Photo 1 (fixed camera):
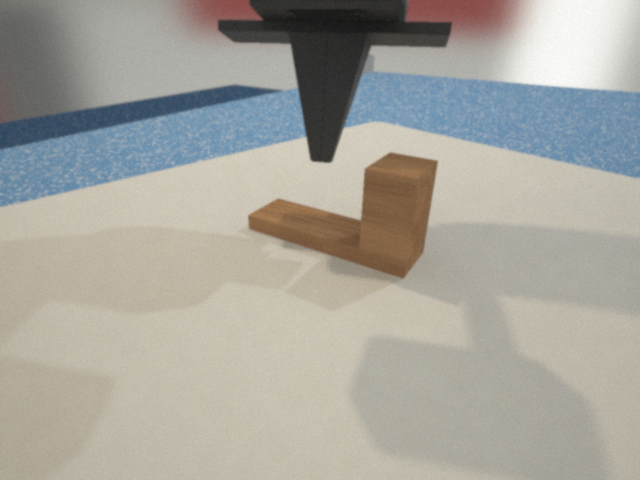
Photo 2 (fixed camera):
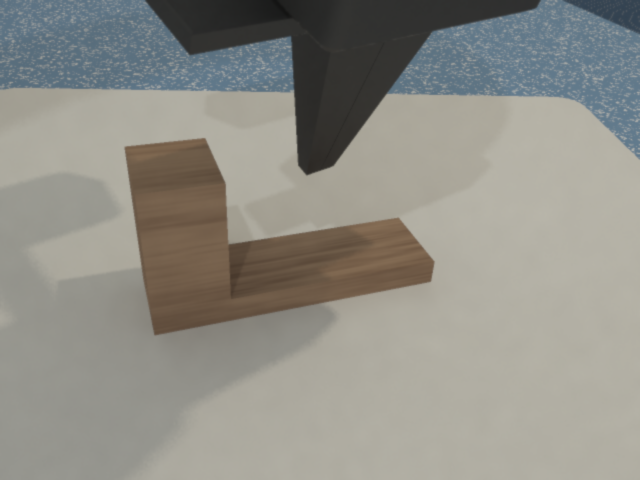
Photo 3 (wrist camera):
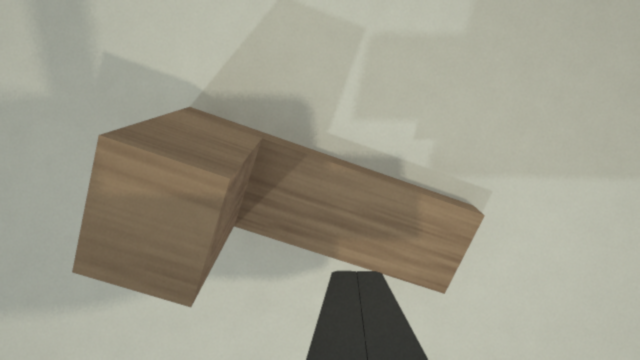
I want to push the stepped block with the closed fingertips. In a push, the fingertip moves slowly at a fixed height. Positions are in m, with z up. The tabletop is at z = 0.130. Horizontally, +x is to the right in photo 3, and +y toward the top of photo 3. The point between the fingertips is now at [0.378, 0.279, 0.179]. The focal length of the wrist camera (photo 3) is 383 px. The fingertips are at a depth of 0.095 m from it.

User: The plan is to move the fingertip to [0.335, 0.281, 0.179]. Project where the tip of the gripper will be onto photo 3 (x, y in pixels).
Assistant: [184, 270]

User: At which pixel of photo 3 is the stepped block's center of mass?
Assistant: [256, 198]

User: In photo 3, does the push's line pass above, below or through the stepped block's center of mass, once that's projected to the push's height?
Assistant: Below it

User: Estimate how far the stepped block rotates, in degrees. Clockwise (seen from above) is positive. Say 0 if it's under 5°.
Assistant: 11
